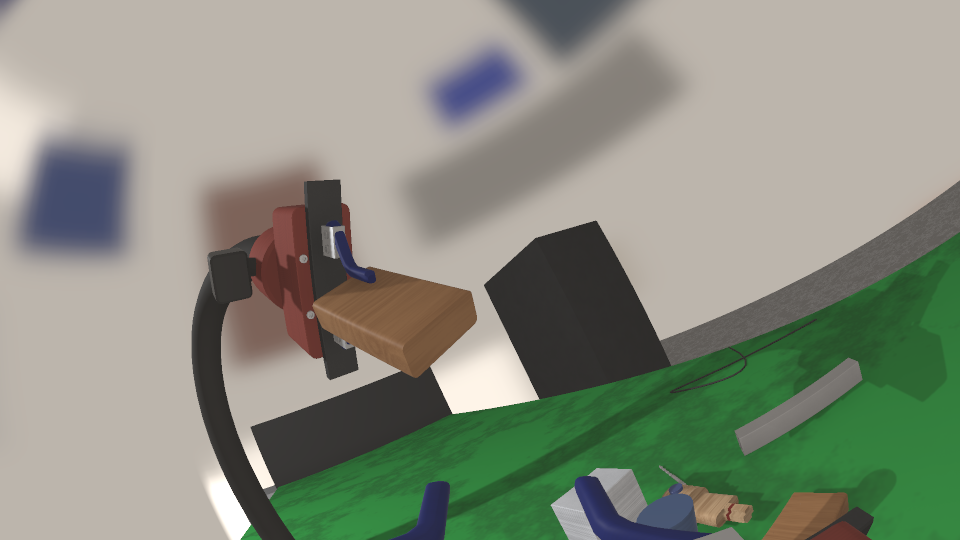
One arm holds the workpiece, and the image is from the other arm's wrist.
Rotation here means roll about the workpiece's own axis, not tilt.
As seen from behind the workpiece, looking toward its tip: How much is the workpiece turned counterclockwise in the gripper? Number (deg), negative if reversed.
-17.7

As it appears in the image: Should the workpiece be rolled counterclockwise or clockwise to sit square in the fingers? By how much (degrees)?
clockwise, 17.7°
